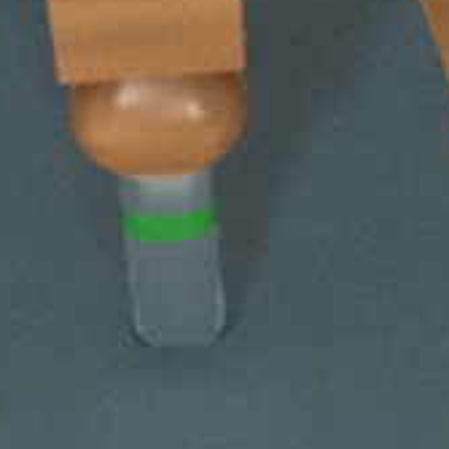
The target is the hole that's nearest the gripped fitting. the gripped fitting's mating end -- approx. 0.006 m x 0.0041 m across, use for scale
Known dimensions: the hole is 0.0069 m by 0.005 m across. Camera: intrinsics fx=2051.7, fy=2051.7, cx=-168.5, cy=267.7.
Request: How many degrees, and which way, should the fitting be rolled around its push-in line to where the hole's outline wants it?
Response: 6° counterclockwise.
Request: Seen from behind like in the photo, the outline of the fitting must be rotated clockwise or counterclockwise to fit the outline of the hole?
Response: counterclockwise
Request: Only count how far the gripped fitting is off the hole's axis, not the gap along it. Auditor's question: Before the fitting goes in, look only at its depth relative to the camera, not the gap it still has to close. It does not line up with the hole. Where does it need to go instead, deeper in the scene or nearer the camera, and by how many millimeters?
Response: Deeper in the scene, 3 mm
